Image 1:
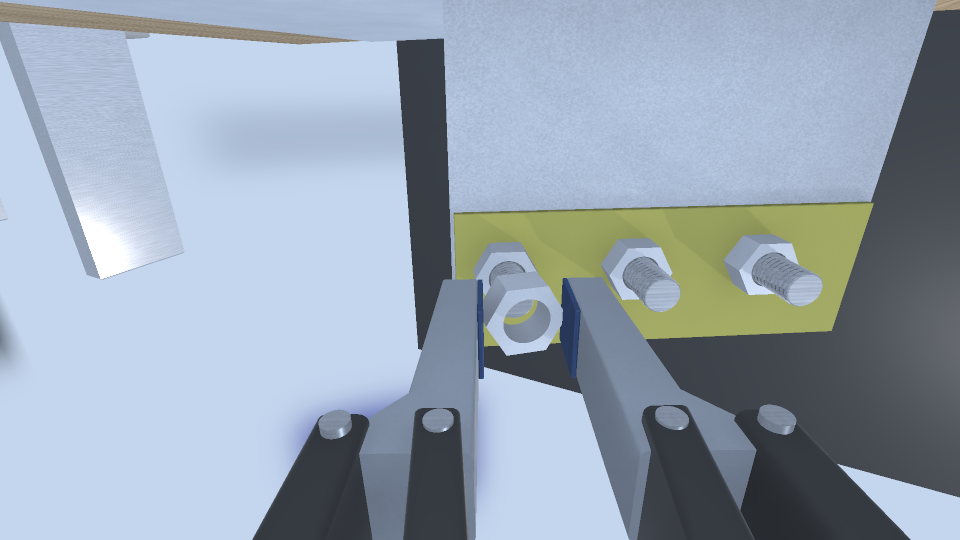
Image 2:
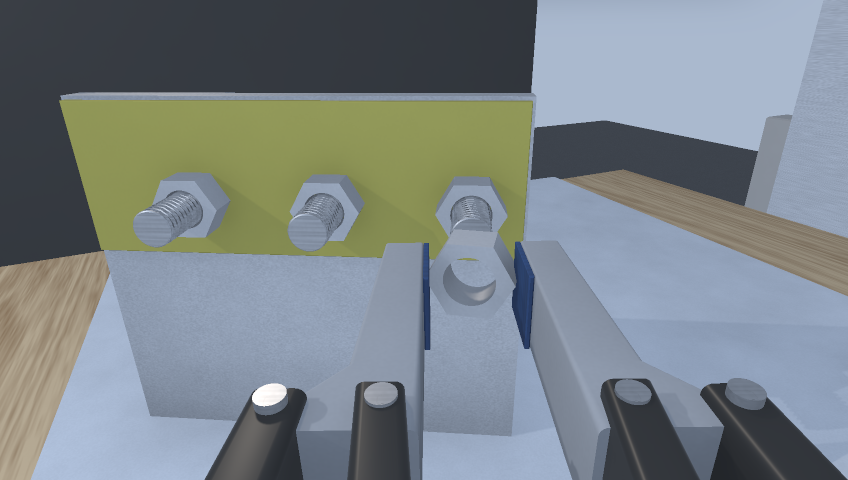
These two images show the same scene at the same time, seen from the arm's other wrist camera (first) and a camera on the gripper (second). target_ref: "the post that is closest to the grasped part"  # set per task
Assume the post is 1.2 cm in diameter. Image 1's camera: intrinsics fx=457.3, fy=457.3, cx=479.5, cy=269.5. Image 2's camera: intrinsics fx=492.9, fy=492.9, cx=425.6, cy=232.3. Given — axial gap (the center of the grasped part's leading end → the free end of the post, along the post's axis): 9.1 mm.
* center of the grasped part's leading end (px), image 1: [515, 304]
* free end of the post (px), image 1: [514, 301]
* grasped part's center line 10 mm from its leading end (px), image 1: [527, 321]
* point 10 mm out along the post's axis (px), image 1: [519, 317]
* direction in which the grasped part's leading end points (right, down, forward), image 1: [-0.22, -0.38, 0.90]
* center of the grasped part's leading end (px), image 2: [475, 264]
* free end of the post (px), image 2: [471, 237]
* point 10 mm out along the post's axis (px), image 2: [471, 252]
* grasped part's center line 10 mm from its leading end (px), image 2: [469, 282]
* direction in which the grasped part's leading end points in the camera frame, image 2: [0.24, -0.36, 0.90]
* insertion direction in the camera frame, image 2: [0.08, -0.38, 0.92]
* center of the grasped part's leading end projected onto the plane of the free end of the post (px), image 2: [475, 250]
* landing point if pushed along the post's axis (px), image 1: [511, 290]
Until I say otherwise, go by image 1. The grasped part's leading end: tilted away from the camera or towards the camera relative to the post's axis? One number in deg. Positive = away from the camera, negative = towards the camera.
-3
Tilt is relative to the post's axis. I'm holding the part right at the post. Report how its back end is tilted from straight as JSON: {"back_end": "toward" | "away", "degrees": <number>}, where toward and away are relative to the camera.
{"back_end": "away", "degrees": 3}
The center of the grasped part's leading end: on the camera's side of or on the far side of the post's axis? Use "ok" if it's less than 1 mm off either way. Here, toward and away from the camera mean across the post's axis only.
camera's side
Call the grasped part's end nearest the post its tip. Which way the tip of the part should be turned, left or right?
It should be turned to the right.
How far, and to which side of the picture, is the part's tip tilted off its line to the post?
9° to the left
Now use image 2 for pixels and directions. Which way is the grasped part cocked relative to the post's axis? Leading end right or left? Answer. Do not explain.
right
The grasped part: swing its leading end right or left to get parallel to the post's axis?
left
